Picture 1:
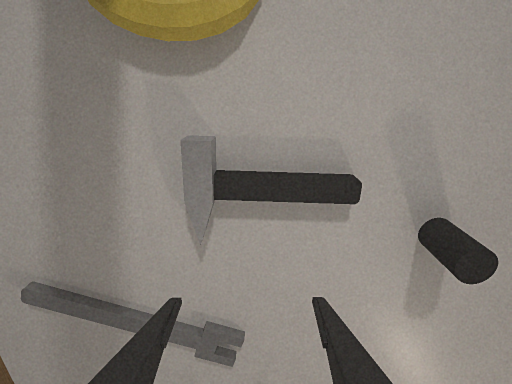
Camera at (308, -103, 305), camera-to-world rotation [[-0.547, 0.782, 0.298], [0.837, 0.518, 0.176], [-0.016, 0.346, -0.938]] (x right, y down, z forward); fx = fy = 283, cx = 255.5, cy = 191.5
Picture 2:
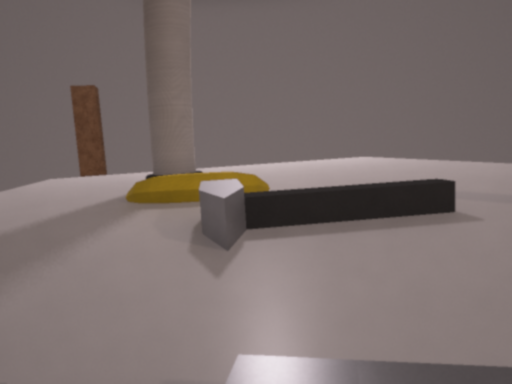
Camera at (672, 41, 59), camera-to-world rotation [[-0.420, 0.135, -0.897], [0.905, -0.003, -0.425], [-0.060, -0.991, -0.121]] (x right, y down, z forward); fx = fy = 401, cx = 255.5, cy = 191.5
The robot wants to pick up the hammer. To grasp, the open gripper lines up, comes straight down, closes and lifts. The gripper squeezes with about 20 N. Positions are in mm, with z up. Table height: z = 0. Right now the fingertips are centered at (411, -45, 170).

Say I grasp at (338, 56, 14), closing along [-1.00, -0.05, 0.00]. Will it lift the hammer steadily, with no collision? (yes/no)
no
